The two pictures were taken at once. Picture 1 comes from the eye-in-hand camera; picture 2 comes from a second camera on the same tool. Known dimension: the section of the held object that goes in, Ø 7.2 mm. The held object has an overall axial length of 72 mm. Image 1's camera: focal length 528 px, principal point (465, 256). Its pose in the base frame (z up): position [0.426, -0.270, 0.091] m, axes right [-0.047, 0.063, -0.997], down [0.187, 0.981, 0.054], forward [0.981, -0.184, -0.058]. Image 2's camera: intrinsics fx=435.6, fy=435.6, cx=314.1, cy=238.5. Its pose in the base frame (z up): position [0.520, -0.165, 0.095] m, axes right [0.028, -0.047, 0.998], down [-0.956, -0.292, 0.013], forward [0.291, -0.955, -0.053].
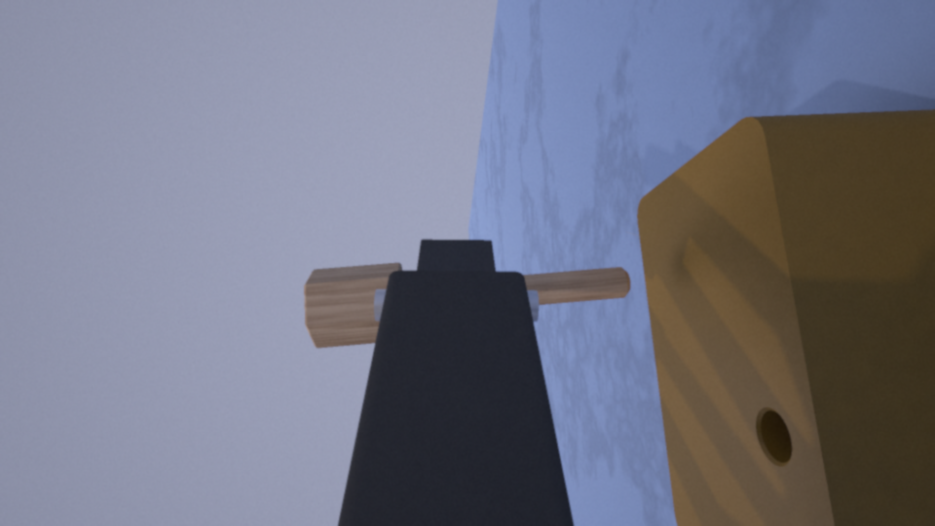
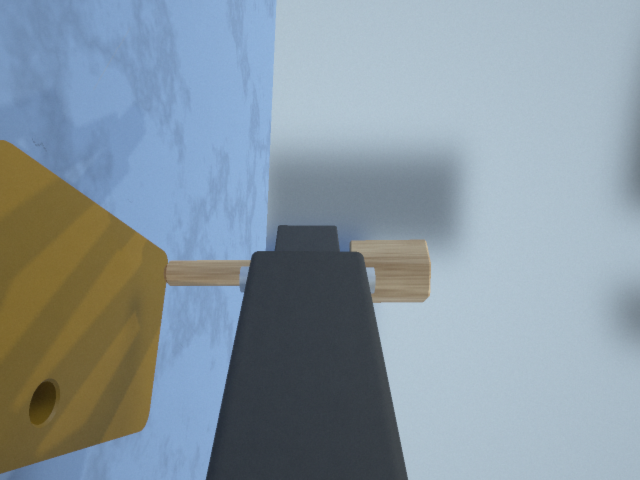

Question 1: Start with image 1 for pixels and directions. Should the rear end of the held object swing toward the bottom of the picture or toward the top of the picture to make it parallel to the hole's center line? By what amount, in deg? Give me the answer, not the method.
Up, 1 degree
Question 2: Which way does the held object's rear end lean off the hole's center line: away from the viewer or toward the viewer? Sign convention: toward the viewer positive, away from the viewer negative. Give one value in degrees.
-1
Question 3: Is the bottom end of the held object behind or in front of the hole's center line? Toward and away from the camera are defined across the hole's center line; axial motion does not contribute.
Behind
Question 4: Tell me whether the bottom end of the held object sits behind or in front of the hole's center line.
Behind
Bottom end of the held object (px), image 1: (626, 281)
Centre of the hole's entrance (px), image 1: (773, 436)
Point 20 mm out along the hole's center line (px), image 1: (651, 445)
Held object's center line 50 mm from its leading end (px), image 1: (410, 300)
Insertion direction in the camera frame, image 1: [1.00, -0.05, 0.06]
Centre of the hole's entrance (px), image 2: (45, 402)
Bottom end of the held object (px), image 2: (167, 273)
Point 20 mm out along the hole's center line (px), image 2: (145, 406)
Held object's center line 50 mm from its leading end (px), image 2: (344, 272)
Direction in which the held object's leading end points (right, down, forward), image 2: [-1.00, 0.01, 0.07]
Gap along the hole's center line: 8.7 mm
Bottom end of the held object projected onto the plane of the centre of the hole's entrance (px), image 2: (137, 272)
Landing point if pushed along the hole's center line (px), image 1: (663, 279)
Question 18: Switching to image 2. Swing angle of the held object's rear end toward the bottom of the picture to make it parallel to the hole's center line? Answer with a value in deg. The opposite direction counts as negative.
1
